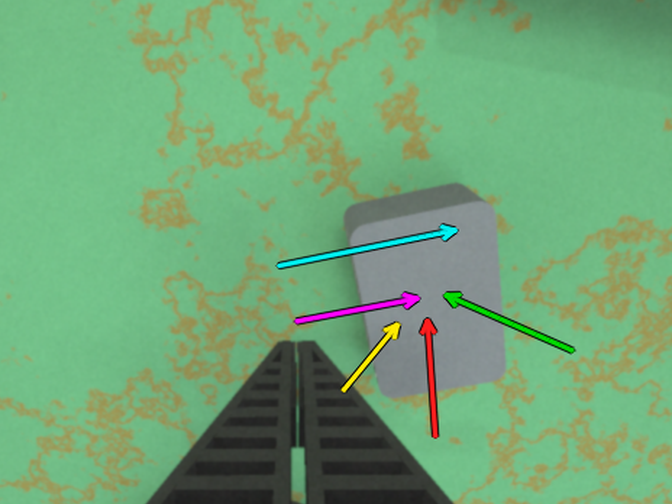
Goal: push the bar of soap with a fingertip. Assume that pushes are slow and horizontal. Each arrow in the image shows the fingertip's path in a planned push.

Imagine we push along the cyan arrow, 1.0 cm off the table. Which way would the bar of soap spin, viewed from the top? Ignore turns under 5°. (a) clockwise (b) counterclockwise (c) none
a

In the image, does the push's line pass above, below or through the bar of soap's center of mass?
Above it

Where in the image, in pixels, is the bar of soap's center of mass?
(423, 292)
